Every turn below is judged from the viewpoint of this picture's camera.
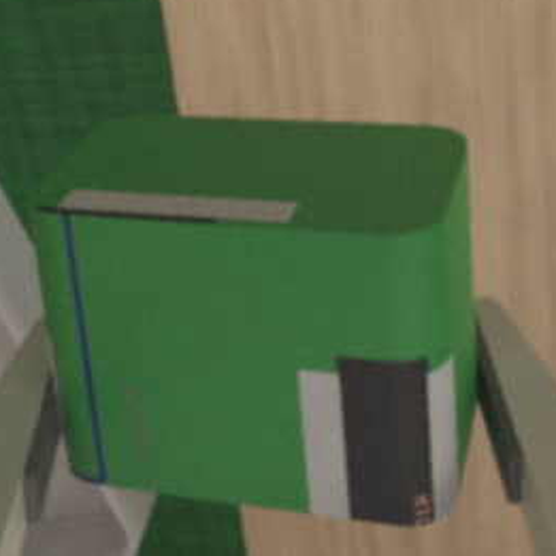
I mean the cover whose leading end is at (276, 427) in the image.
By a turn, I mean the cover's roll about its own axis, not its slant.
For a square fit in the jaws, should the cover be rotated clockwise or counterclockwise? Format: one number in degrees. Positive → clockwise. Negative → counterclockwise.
-18
